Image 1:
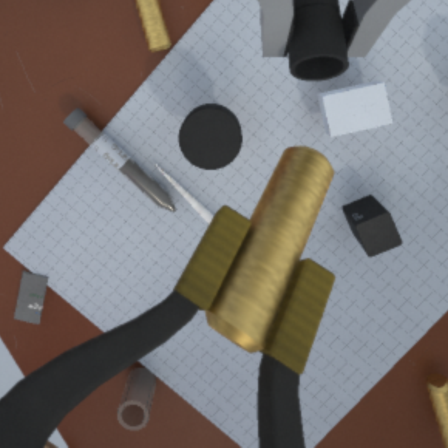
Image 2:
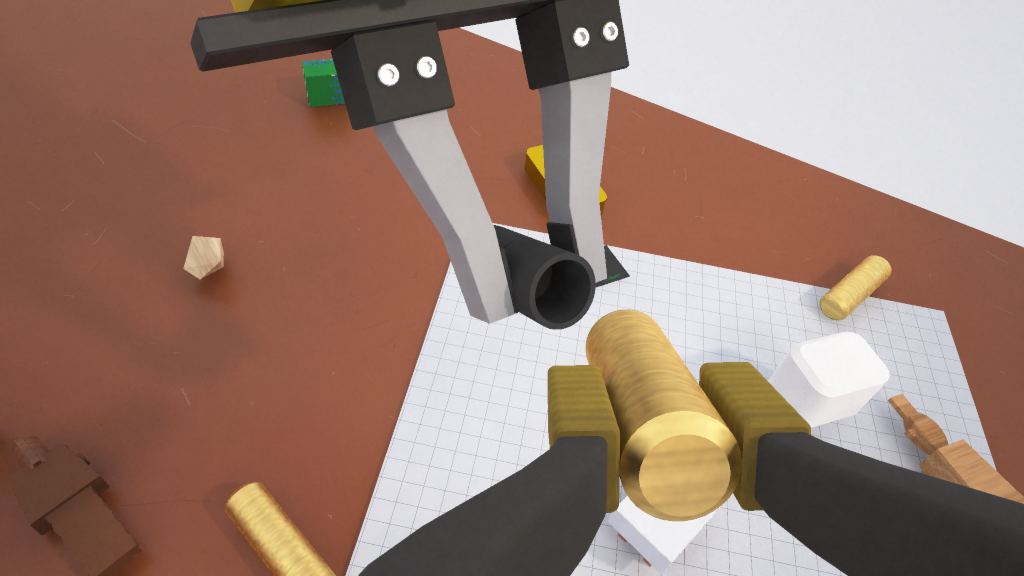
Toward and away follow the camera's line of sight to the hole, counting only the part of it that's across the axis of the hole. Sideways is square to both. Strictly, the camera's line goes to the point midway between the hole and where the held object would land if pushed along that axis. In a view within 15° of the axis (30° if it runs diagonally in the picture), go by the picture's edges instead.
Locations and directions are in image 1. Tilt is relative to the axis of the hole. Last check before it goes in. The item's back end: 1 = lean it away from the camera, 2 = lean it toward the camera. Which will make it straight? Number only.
1
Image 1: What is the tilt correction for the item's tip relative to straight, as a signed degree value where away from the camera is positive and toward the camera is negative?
-17°
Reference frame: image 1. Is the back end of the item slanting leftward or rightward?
It slants leftward.
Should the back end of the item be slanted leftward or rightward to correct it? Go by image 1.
It should be slanted rightward.
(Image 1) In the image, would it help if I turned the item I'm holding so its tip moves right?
No
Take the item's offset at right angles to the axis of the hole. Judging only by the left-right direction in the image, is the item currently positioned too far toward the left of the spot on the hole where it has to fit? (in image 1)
Yes
